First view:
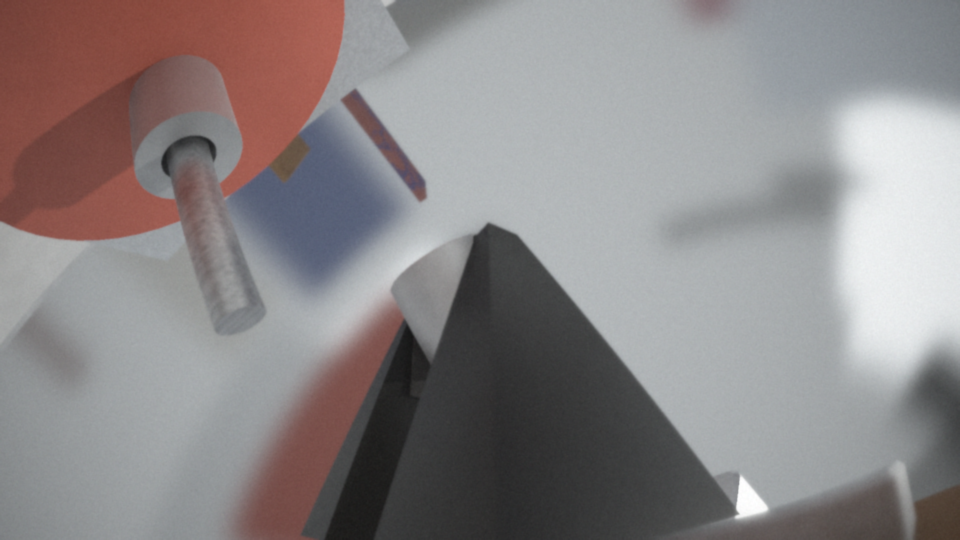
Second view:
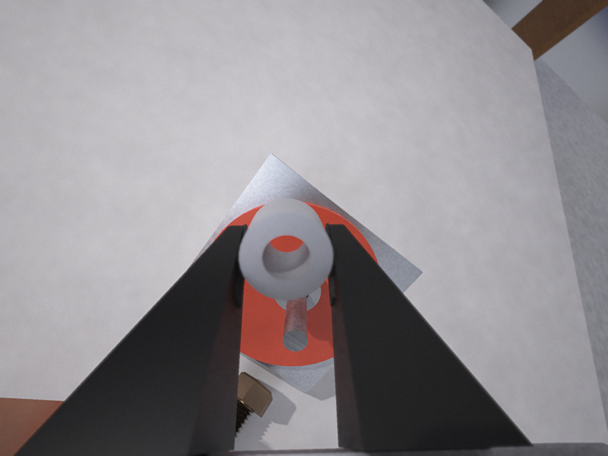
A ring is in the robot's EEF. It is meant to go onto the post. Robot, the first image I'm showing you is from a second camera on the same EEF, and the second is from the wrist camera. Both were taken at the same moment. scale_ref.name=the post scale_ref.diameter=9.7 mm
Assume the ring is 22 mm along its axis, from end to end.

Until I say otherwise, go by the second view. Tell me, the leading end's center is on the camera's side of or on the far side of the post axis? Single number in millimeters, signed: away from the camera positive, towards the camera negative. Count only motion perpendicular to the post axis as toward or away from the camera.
-43.2
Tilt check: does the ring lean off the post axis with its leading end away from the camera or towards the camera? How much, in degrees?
Away, 1°
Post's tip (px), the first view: (240, 321)
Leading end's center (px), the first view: (440, 264)
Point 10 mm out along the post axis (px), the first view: (263, 374)
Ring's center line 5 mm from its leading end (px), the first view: (452, 283)
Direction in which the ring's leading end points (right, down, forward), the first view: [-0.51, -0.84, 0.19]
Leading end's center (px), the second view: (286, 234)
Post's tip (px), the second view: (295, 340)
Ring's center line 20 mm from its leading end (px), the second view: (286, 256)
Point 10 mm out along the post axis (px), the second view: (294, 359)
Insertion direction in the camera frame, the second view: [0.00, -0.27, 0.96]
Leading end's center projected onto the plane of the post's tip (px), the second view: (287, 232)
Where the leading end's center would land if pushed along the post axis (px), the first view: (436, 256)
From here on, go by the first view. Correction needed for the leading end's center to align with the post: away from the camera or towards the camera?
Towards
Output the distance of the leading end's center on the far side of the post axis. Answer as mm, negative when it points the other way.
19.8
